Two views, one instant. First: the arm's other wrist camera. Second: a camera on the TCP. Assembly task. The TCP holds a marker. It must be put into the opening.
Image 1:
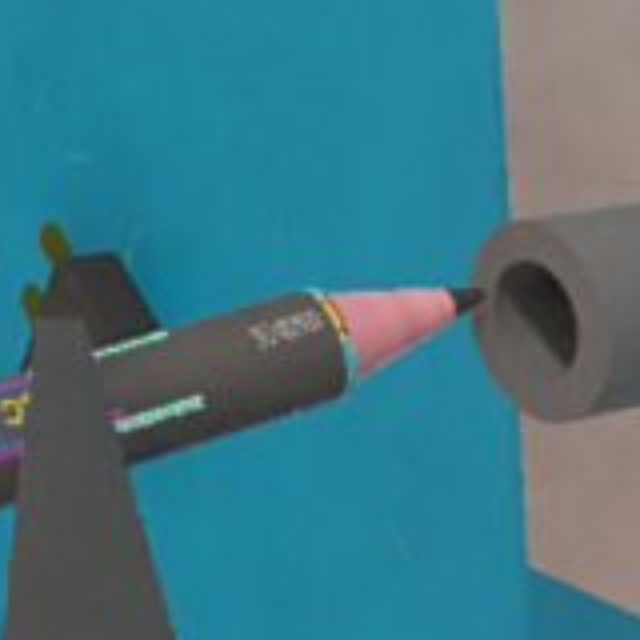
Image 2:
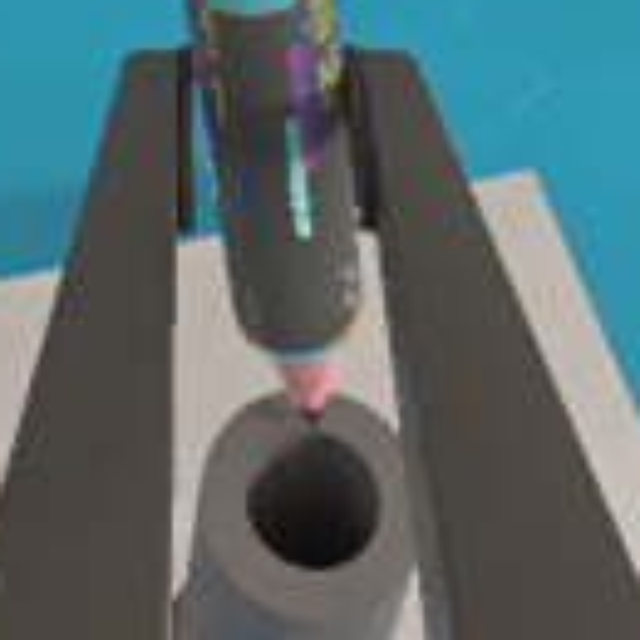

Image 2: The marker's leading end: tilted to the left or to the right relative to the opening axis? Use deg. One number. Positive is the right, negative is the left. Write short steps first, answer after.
Leading end at (313, 420)
50 mm back along its center line: (272, 109)
If it were straight, that would be at (372, 139)
The difference has a component of 104.4 px to the left
At about 11.63 px/mm, that's 104.4 / 11.63 = 9.0 mm
Its rear end leans asin(9.0 / 50) = 10° that way, so its leading end points to the right
So: +10

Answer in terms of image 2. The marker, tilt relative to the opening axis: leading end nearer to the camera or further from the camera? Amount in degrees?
1° nearer

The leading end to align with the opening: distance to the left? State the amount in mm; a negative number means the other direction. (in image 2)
-1.6

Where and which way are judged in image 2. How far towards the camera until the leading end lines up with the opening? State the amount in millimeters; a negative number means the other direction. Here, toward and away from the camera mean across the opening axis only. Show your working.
Image 2: leading end at (313, 420), opening at (312, 498)
Image 1: leading end at (483, 293), opening at (534, 320)
Let g be the gap along the axis, d the offset away from image 2's camera, and s the offset to the right in image 2
s ≈ -1.6 mm
In image 2 it looks 6.8 mm out along the axis: 0.42 g + 0.91 d + 0.01 s = 6.8
In image 1 it looks 4.8 mm out along the axis: 0.76 g + 0.45 d - 0.47 s = 4.8
Solving: g = 1.2 mm, d = 6.9 mm
So: +6.9

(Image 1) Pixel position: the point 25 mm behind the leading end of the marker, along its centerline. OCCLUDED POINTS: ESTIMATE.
(296, 351)

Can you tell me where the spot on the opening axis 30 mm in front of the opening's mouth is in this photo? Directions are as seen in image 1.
(315, 359)

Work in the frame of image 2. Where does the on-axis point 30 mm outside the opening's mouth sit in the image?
(346, 345)

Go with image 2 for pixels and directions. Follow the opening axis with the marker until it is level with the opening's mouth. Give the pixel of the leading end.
(311, 426)

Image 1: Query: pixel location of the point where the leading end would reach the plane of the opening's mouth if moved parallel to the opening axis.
(491, 292)
